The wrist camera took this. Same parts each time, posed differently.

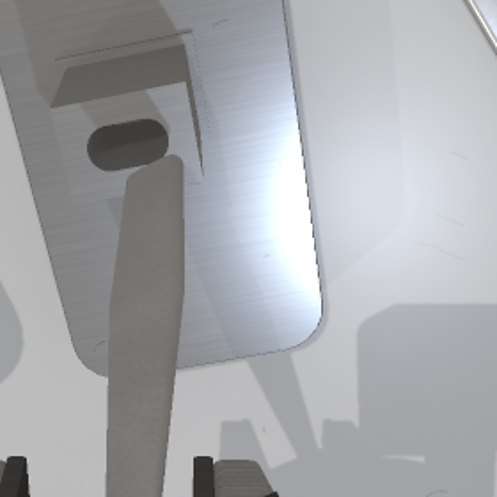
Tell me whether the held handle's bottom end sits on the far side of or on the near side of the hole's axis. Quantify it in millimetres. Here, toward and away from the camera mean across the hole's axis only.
far side, 1.9 mm
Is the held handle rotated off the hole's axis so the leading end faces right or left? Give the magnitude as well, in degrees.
0°
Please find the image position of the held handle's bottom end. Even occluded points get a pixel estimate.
(155, 168)

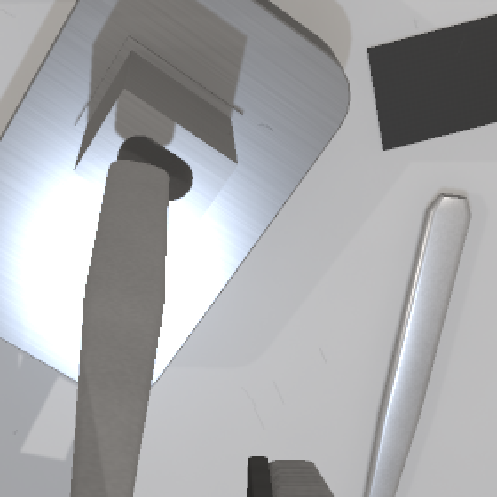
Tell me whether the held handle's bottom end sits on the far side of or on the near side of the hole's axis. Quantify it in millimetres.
near side, 1.7 mm
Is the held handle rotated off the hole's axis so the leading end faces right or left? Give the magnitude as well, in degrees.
0°
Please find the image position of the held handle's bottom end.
(139, 169)

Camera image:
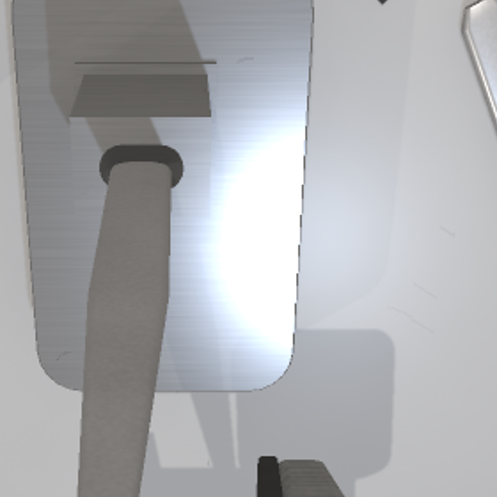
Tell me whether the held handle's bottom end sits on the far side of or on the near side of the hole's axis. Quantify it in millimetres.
0.0 mm
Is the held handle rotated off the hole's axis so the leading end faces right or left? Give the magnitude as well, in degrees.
0°
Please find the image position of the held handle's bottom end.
(141, 168)

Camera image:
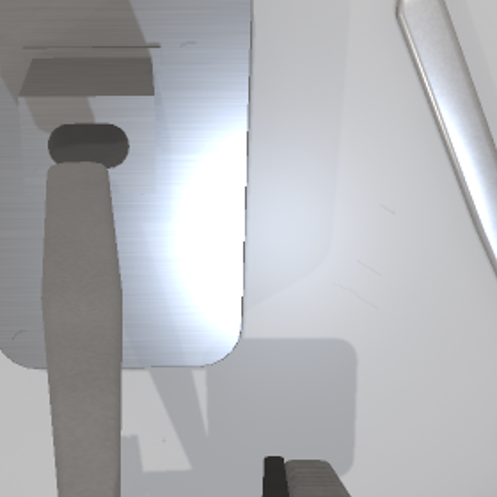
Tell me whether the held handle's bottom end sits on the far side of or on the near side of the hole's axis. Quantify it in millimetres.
far side, 1.5 mm
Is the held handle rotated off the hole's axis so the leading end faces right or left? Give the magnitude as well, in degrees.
left, 3°
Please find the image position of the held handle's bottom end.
(77, 168)
